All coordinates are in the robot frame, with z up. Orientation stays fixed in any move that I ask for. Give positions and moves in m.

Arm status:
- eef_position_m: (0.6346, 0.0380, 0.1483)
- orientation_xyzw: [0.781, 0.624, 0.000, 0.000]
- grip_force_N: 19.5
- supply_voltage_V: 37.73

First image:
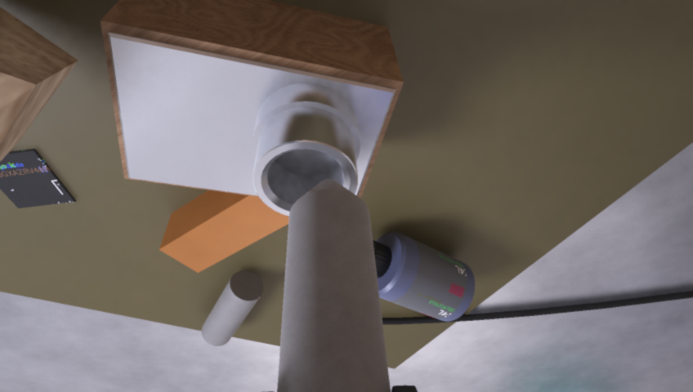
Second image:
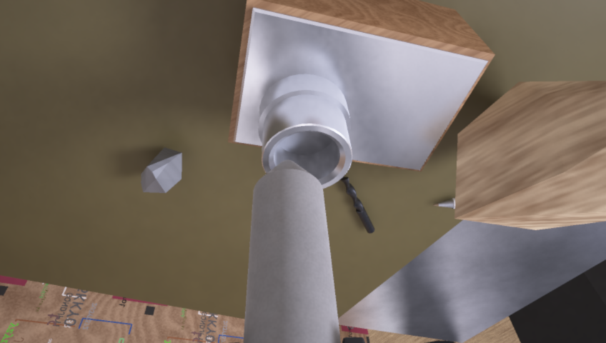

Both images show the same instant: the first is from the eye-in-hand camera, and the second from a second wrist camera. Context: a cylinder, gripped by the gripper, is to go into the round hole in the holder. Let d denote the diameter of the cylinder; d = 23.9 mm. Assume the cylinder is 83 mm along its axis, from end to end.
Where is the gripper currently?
(0.6346, 0.0380, 0.1483)
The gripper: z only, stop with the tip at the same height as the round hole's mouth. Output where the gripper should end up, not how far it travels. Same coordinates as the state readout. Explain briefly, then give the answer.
Now at (0.6346, 0.0380, 0.1483)
Move by (0.0000, 0.0000, -0.0018)
x: 0.6346 + 0.0000 = 0.6346
y: 0.0380 + 0.0000 = 0.0380
z: 0.1483 - 0.0018 = 0.1465
Answer: (0.6346, 0.0380, 0.1465)
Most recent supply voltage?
37.73 V
